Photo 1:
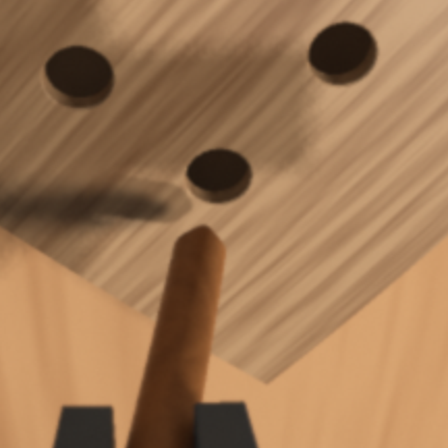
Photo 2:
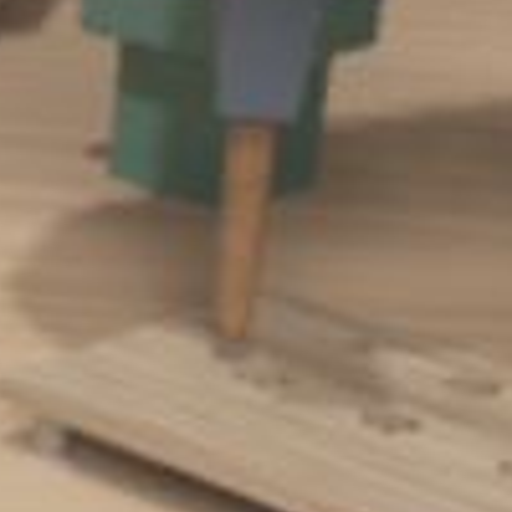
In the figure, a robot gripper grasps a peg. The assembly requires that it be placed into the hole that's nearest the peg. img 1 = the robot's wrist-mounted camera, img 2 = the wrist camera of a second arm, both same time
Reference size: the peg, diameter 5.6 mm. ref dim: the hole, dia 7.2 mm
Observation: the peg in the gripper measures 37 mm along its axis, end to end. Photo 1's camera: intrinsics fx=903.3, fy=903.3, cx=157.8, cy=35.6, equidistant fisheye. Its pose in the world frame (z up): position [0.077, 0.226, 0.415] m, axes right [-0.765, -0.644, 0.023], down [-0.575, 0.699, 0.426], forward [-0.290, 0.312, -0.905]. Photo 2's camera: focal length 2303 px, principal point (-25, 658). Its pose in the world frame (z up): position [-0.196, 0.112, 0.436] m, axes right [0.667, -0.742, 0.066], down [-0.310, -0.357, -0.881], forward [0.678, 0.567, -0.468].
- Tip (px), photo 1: (203, 232)
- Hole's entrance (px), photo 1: (218, 177)
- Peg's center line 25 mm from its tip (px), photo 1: (168, 405)
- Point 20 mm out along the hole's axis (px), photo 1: (235, 300)
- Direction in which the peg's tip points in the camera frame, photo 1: [0.16, -0.42, 0.89]
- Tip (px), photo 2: (230, 338)
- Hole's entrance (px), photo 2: (261, 375)
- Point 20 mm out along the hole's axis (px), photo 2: (282, 221)
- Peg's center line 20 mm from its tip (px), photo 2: (246, 176)
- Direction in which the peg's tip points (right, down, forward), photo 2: [-0.07, 0.95, 0.30]
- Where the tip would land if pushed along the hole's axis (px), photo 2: (226, 368)
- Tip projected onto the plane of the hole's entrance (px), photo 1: (201, 209)
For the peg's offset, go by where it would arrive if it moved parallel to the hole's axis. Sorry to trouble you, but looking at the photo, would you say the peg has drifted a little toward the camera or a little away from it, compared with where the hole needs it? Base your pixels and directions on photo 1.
away
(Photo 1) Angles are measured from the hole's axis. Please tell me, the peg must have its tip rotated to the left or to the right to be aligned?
To the left.
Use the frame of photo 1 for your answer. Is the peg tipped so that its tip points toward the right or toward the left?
Its tip points toward the right.
